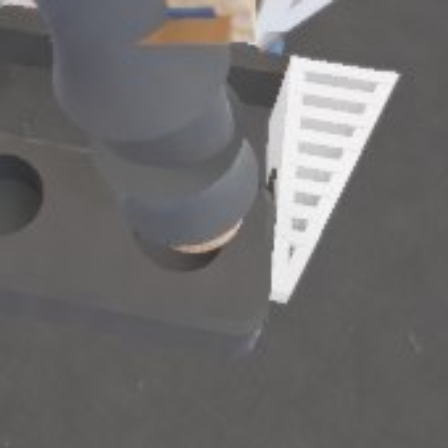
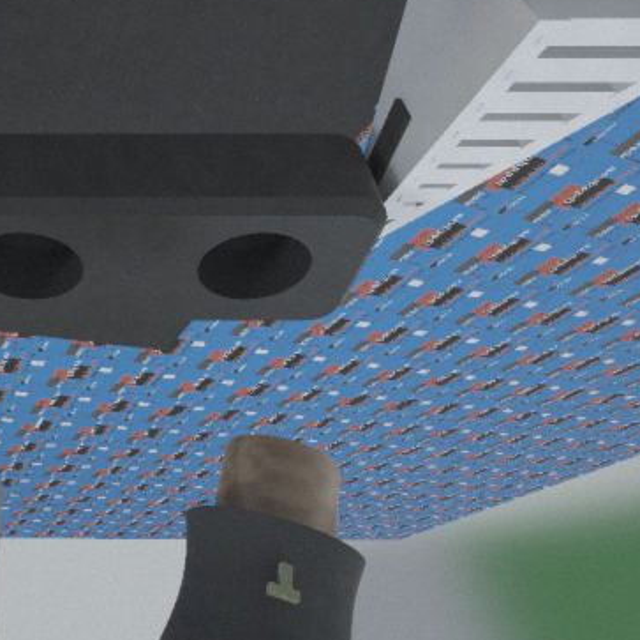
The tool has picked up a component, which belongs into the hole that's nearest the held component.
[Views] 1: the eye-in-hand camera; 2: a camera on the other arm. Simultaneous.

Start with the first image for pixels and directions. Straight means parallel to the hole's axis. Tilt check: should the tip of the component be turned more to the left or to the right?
left

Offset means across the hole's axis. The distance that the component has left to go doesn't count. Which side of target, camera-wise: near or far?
Near.

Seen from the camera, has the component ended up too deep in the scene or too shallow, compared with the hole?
Too shallow

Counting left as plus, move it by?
2 mm
